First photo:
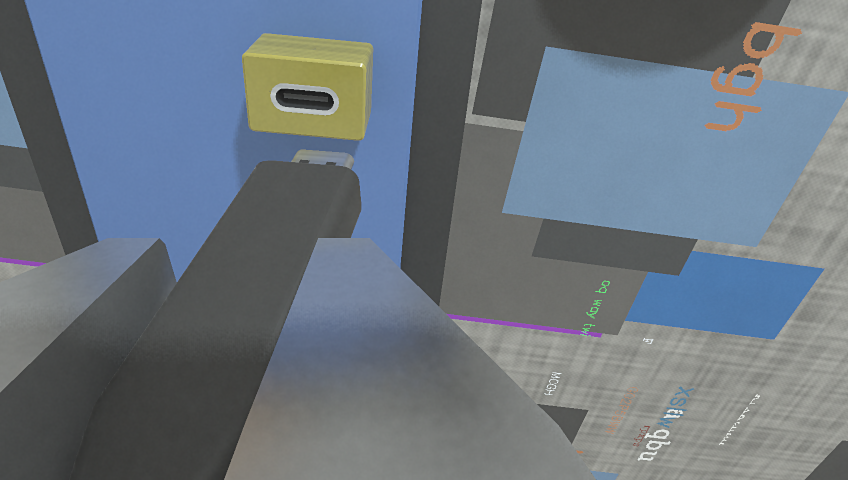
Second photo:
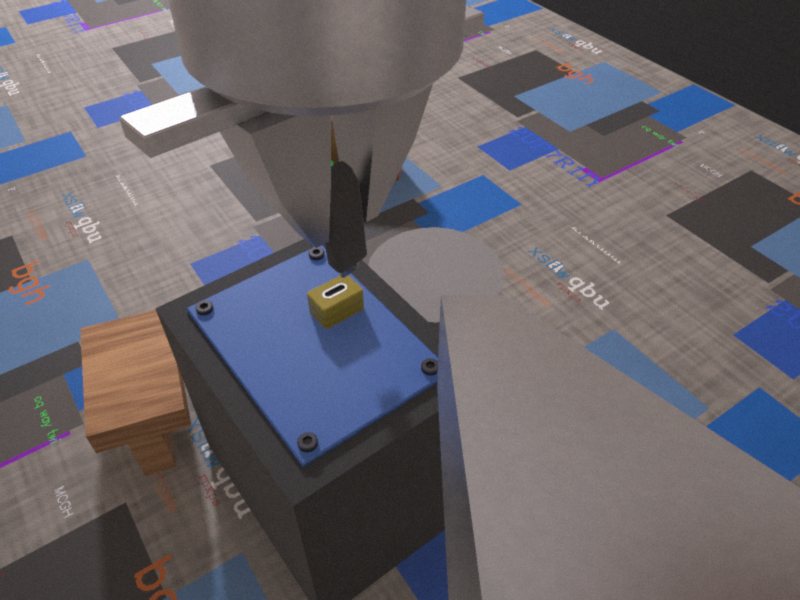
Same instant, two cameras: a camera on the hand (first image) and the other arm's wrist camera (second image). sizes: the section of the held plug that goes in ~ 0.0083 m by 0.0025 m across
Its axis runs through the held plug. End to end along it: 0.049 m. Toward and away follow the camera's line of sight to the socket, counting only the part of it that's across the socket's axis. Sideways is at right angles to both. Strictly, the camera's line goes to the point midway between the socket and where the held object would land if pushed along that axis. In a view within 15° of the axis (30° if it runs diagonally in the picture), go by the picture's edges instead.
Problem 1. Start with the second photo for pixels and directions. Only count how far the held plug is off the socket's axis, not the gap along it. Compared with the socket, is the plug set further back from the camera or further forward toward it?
Further forward
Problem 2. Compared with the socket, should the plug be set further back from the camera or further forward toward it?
Further back
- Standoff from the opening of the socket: 10.3 mm
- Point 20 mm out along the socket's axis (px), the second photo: [330, 250]
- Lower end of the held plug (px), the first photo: [325, 157]
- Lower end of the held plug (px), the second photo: [349, 271]
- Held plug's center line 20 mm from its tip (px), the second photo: [344, 234]
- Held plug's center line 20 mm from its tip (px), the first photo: [275, 253]
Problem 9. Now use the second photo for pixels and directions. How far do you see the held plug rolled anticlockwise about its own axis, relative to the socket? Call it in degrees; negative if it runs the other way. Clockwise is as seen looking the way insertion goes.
4.7
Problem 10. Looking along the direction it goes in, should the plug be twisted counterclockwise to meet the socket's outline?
No.
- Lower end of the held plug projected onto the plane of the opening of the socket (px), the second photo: [351, 291]
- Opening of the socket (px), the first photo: [304, 99]
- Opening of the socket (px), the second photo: [334, 290]
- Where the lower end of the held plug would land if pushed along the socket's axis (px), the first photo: [336, 127]
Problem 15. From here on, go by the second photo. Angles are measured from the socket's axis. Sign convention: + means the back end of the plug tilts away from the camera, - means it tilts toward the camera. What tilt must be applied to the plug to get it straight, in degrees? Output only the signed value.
+8.4
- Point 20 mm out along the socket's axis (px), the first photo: [271, 161]
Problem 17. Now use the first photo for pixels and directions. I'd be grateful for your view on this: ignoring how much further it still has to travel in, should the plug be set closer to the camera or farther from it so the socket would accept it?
closer
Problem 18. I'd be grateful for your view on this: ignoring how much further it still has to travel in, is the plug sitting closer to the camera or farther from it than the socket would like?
farther
